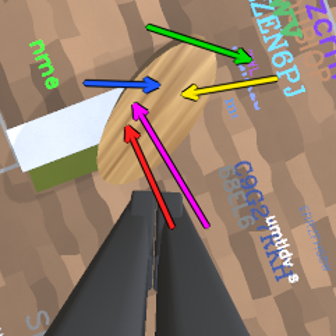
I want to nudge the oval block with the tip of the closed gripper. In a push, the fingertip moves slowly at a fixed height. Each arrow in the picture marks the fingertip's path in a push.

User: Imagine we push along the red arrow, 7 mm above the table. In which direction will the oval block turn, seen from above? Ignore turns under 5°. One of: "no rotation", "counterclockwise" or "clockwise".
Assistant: clockwise

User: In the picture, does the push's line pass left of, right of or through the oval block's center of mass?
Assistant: Left of it

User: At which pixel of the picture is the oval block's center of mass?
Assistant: (157, 105)

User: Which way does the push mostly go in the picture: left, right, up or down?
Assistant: up

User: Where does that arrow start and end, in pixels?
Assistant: From (172, 226) to (127, 128)
